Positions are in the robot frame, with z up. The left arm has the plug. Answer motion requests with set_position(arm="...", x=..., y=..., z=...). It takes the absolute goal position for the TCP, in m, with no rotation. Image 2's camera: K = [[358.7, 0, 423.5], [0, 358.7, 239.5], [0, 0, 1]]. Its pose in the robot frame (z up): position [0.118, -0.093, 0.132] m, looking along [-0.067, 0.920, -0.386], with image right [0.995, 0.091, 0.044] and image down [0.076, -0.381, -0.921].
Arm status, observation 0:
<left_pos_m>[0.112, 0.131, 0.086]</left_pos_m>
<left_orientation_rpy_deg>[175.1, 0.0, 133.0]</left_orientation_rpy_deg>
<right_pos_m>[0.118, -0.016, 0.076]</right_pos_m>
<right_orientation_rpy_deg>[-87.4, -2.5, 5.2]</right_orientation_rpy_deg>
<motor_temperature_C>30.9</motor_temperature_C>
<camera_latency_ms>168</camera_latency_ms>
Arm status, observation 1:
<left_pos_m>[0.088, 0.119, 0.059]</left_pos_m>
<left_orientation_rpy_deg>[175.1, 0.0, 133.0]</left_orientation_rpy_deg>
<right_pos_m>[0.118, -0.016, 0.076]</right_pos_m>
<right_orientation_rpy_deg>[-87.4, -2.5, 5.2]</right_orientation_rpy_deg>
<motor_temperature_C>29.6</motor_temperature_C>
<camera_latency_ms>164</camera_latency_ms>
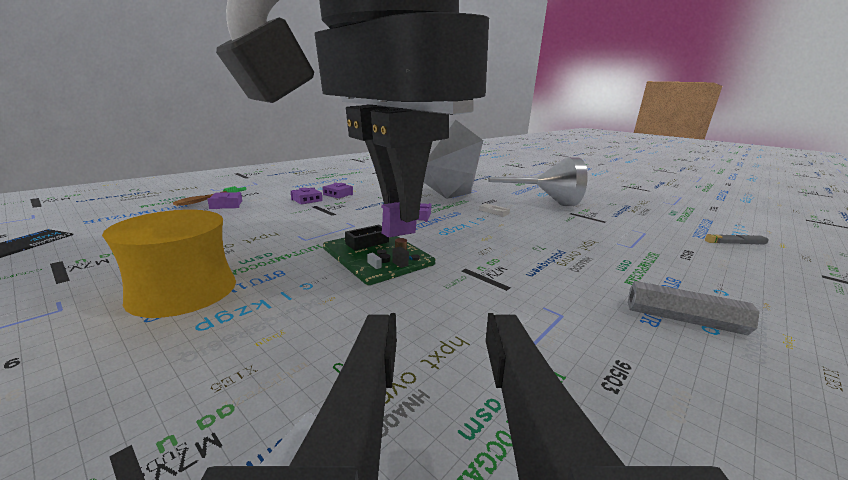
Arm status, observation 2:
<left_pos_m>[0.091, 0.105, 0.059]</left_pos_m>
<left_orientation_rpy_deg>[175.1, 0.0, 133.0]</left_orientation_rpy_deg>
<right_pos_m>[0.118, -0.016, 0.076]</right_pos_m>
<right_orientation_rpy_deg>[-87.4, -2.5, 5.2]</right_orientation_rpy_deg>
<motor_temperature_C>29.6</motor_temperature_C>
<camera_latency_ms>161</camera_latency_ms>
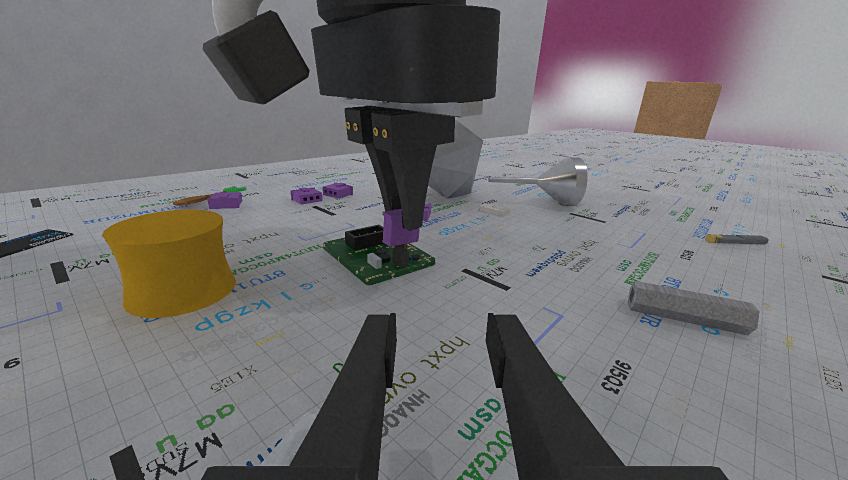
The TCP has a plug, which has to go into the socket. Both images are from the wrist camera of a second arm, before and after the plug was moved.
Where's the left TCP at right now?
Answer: [0.091, 0.105, 0.059]

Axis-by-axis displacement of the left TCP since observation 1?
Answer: [0.003, -0.014, 0.000]
